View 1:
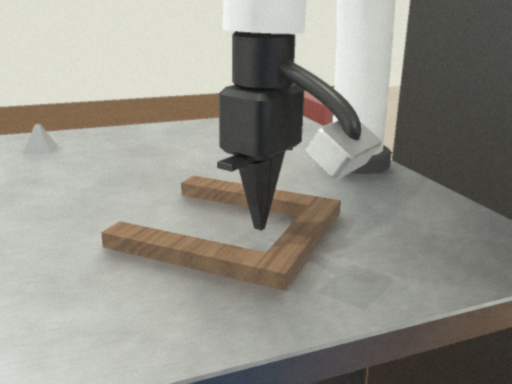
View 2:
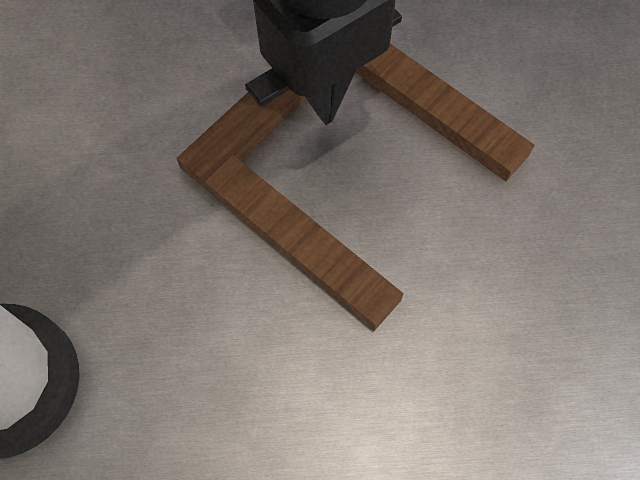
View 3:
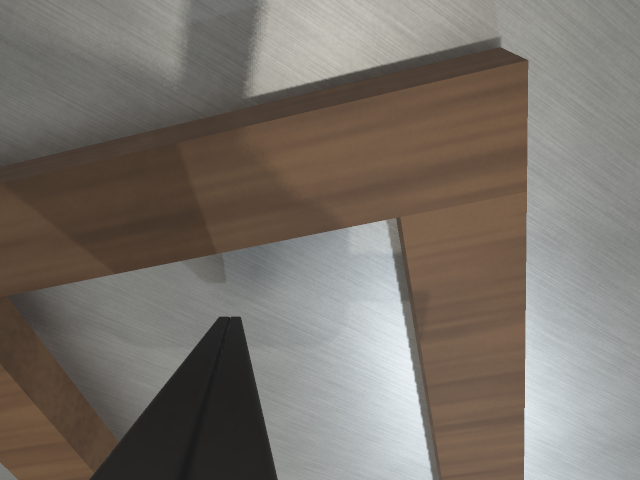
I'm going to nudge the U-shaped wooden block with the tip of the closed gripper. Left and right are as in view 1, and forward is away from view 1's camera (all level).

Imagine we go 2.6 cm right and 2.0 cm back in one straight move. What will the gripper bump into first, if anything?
The U-shaped wooden block
